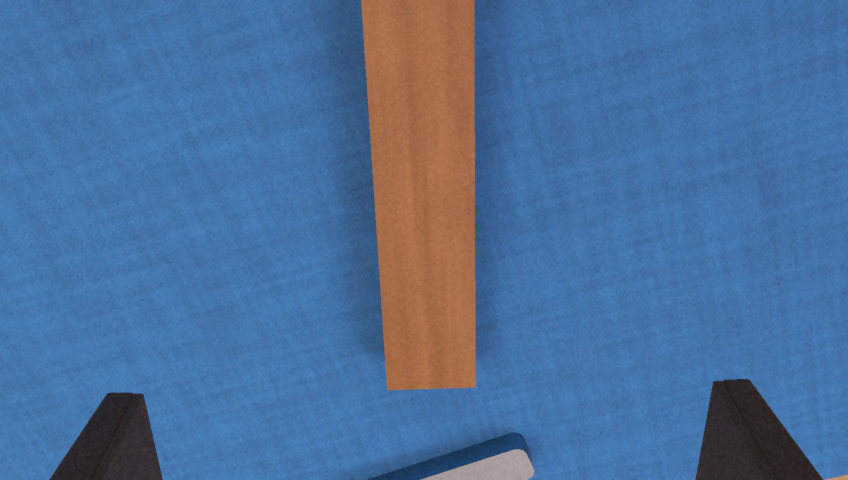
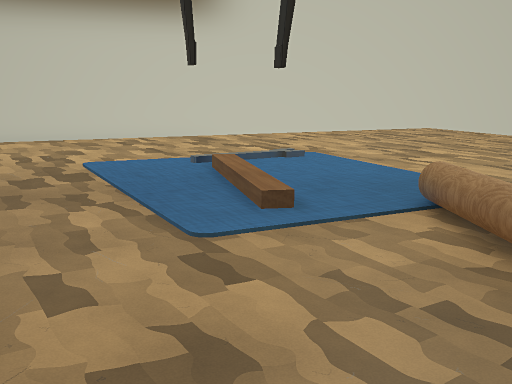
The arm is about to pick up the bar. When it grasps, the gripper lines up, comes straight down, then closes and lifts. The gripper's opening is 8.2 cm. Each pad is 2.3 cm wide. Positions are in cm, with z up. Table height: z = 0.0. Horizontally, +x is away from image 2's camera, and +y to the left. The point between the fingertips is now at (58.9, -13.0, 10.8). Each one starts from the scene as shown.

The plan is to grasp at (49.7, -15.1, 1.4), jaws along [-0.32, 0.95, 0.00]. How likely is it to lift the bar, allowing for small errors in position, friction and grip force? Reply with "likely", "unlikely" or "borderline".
borderline

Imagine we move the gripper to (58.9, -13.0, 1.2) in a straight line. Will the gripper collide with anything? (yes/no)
no

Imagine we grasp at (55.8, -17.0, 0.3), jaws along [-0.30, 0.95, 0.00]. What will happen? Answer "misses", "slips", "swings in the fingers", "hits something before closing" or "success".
hits something before closing

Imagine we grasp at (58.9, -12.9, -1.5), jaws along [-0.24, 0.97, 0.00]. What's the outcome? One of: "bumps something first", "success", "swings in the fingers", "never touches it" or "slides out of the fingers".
bumps something first

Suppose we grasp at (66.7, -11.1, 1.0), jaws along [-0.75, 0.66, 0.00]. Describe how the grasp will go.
A finger catches its edge, and pushes it aside.
